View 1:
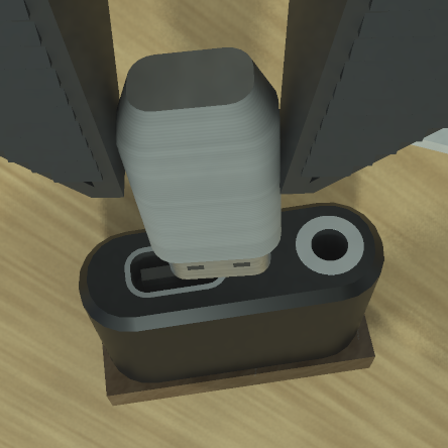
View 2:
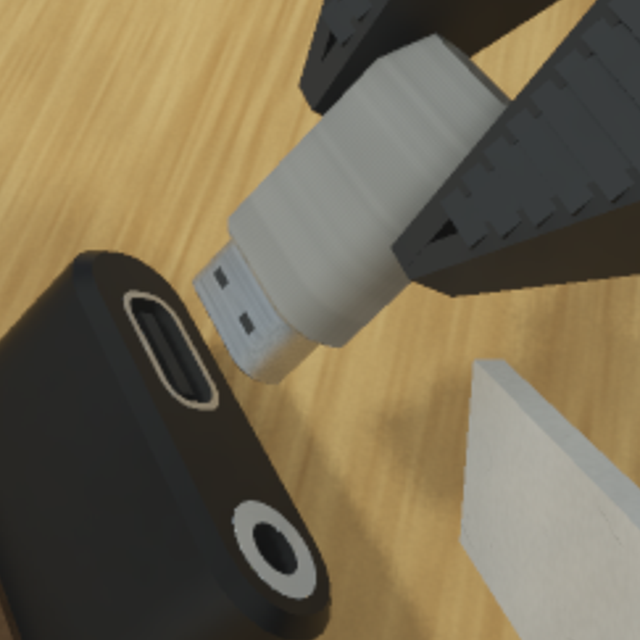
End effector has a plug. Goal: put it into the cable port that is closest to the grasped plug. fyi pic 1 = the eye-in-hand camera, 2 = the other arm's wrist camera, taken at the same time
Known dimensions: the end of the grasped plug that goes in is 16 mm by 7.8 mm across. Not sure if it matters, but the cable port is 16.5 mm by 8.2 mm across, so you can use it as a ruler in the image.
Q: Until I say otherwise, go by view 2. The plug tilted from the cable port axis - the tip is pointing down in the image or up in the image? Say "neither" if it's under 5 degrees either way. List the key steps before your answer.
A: Tip at (234, 330)
30 mm back along its center line: (423, 141)
If it were straight, that would be at (426, 148)
The difference has a component of 7.3 px up in the image
At about 9.86 px/mm, that's 7.3 / 9.86 = 0.7 mm
Its tail end leans asin(0.7 / 30) = 1° that way, so its tip points down in the image
Answer: neither

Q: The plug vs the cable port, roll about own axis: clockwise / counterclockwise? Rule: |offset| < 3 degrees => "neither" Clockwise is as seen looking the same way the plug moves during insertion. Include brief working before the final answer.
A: Across its tip, its midline runs from (206, 280) to (263, 384)
Matched to the cable port, that would run from (201, 279) to (269, 385)
So it's rolled about 7° clockwise
Answer: clockwise

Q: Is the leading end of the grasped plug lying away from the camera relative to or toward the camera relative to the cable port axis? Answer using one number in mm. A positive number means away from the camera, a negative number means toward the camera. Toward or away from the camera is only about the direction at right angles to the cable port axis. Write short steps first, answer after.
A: View 2: tip at (234, 330), cable port at (170, 348)
View 1: tip at (220, 256), cable port at (175, 267)
Let g be the gap along the axis, d the offset away from view 2's camera, and s the offset downward in view 2
s ≈ 3.6 mm
In view 2 it looks 6.6 mm out along the axis: 0.88 g + 0.48 d - 0.01 s = 6.6
In view 1 it looks 0.4 mm out along the axis: 0.47 g + 0.78 d + 0.41 s = 0.4
Solving: g = 12.4 mm, d = -8.8 mm
Answer: -8.8

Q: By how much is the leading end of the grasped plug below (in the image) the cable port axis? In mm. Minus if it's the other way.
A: 3.6

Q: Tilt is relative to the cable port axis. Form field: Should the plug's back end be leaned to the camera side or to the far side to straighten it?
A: The back end should be leaned 3° to the camera side.

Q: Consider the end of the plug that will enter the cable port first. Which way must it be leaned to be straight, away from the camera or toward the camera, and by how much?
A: Away from the camera, 3°
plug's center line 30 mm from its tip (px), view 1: (198, 131)
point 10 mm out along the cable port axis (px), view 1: (170, 240)
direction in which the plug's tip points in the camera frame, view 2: [-0.61, 0.70, 0.37]
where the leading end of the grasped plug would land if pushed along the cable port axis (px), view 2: (165, 395)
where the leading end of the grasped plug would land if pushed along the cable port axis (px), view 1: (222, 290)
